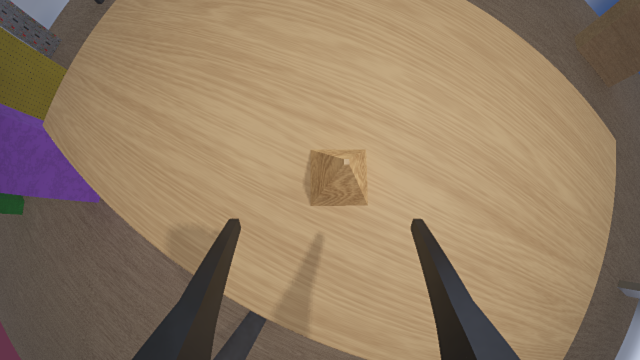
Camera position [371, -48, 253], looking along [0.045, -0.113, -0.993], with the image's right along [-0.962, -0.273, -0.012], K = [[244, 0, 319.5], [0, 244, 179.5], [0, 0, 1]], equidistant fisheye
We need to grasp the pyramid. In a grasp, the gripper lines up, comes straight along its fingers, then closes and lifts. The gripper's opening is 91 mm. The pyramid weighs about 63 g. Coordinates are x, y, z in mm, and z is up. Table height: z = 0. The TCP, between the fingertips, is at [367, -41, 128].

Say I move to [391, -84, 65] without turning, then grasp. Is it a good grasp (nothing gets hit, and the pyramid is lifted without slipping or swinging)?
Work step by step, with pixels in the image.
Open fingertips: [254, 158] and [368, 158]
Their height above the table: 65 mm
Way in: clear.
The fingers overlap it by 18 mm from their tips.
Width at the pads: 17 mm
Once gripped, the pads press on it about 20° from head-on.
Weight: about 63 g
Center of mass: [340, 174]
The pads can hold that.
Answer: Yes.

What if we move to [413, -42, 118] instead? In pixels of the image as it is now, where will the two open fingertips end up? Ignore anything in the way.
[181, 197] and [328, 199]

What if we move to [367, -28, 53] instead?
[265, 233] and [375, 233]

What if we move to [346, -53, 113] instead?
[288, 212] and [437, 211]

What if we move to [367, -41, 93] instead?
[257, 220] and [393, 220]
